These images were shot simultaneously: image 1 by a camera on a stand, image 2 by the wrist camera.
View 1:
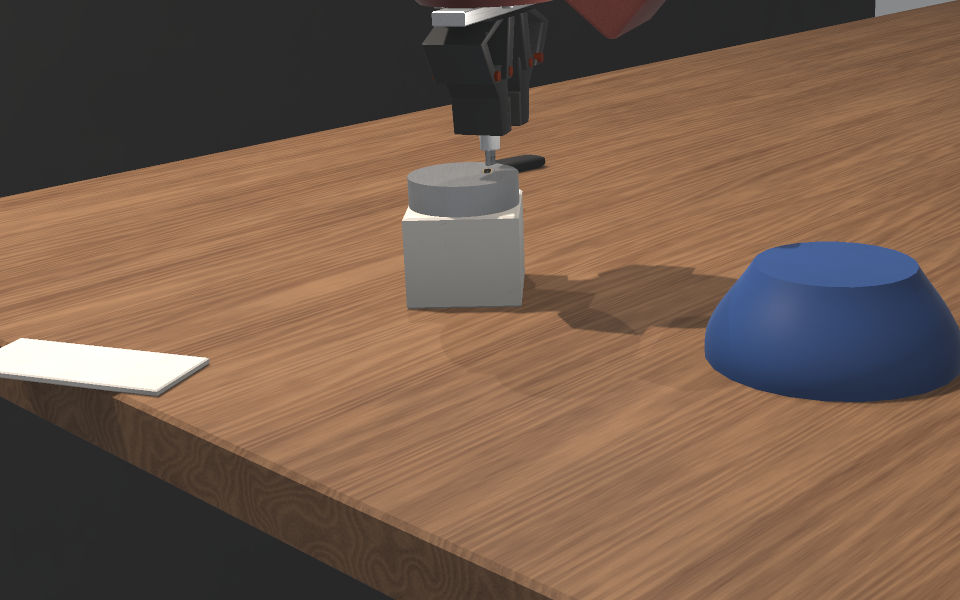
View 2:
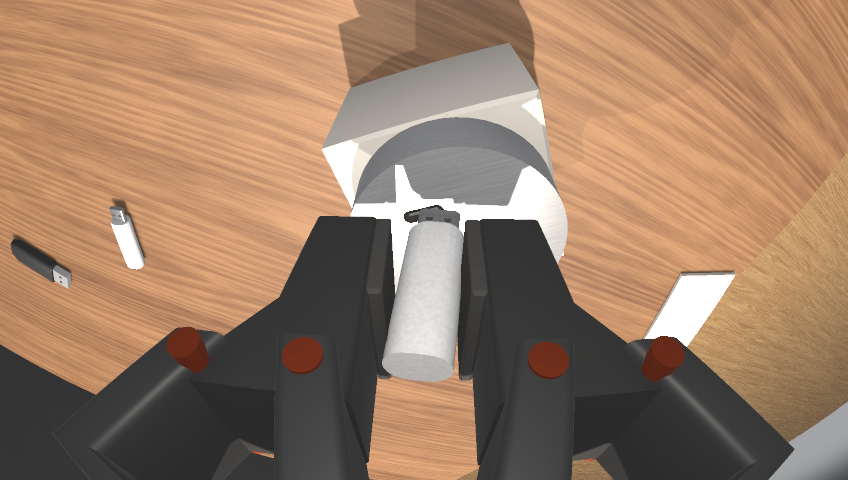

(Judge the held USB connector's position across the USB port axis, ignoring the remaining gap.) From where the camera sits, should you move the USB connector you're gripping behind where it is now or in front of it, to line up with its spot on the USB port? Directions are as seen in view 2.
Behind

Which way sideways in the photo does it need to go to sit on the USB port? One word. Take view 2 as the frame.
left

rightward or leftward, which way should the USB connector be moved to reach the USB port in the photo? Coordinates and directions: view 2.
leftward

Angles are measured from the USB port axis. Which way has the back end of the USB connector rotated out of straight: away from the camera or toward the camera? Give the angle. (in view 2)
Away from the camera, 2°

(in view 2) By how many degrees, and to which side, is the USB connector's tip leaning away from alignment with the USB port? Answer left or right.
6 degrees, right

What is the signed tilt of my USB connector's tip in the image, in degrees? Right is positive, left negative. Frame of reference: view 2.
6°

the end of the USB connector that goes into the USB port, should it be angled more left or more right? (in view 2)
left

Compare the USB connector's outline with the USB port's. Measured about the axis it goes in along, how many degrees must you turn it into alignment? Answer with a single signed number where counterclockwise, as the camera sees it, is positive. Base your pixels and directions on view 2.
+18 degrees

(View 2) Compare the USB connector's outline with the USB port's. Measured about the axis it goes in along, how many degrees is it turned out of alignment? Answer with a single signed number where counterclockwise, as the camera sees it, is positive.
-18 degrees

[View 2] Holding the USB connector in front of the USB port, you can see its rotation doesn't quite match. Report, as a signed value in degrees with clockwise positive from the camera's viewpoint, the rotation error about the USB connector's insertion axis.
+18 degrees
